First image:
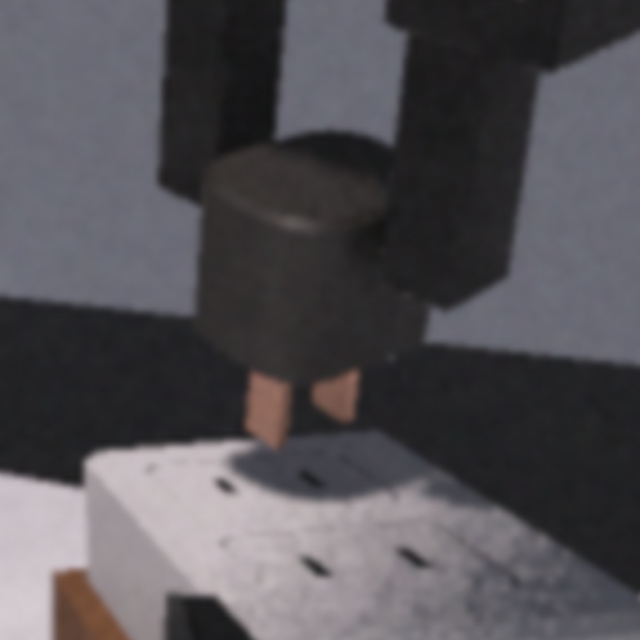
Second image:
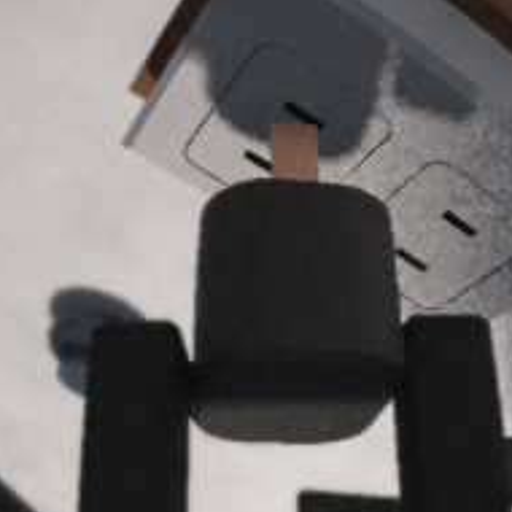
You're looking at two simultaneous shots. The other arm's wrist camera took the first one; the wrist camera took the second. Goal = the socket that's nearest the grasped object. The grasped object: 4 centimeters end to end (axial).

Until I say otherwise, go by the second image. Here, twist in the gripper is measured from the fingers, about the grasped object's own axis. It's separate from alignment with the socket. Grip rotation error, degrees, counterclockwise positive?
-8.9°

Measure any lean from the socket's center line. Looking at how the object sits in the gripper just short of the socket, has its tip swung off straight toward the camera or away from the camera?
Its tip has swung 6.7° toward the camera.

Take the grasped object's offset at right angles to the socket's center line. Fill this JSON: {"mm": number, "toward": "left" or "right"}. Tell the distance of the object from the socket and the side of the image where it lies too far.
{"mm": 1.3, "toward": "right"}

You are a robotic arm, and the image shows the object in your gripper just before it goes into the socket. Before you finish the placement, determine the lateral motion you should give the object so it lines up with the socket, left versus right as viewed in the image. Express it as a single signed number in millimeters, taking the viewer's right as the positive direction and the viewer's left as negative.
-1.3 mm

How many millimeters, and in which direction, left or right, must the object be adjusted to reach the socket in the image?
1.3 mm, left

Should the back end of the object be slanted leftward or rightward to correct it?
It should be slanted leftward.

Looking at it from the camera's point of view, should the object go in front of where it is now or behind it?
behind

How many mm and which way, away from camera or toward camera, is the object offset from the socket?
4.4 mm toward the camera.

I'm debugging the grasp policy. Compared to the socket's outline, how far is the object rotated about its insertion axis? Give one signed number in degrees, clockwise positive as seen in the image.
-21.9°
